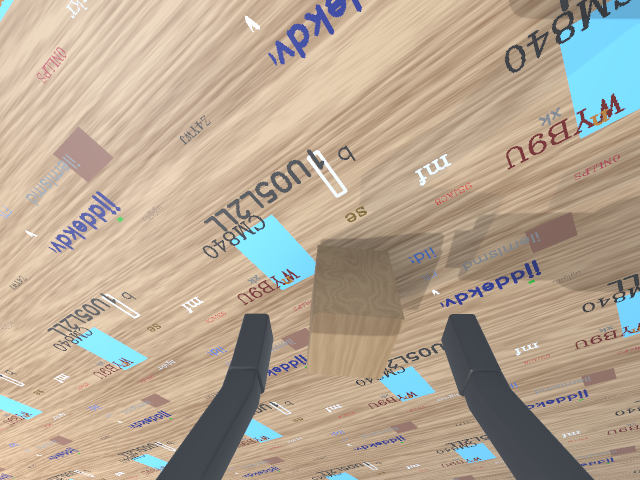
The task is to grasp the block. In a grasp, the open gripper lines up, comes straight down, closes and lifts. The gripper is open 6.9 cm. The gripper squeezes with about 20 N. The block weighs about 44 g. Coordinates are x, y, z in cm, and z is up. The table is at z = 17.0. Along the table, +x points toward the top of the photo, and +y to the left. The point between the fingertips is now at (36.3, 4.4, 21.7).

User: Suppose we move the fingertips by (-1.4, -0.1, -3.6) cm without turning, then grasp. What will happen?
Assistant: It's held firmly, and lifts cleanly.

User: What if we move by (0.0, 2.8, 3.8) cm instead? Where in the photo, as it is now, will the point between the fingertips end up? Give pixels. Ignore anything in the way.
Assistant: (273, 429)

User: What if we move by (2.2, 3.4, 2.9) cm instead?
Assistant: (249, 359)

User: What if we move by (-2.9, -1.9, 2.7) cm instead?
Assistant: (405, 434)
